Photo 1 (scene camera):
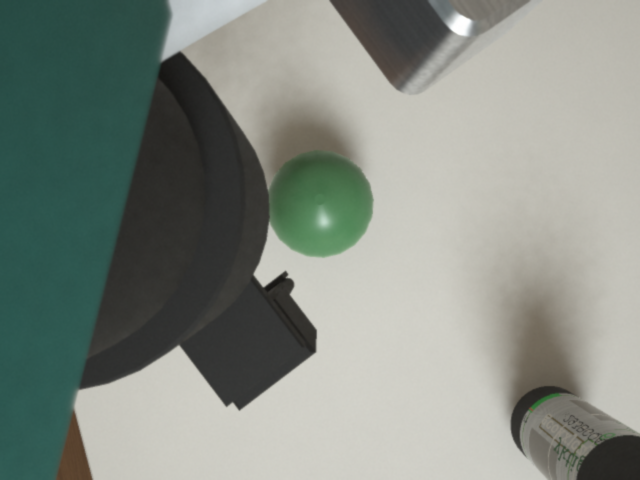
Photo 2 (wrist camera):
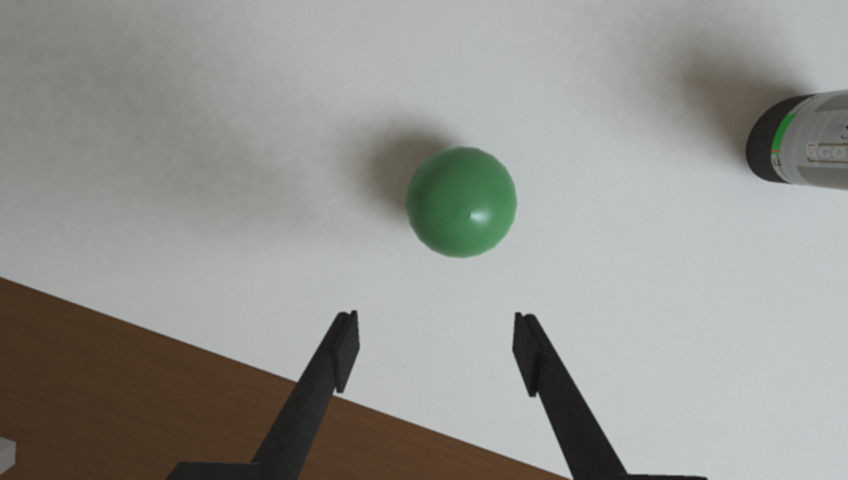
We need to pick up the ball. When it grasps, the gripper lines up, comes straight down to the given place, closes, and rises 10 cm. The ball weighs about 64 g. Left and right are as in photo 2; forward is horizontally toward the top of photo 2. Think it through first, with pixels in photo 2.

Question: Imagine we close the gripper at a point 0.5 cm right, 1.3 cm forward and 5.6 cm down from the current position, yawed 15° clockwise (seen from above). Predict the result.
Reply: Open fingertips: [391, 240] and [498, 268]
Their height above the table: 3.3 cm
Way in: clear.
The fingers overlap it by 1.7 cm from their tips.
They meet a corner or a slope.
That's too steep for friction to hold.
Answer: It slips out as the fingers close.
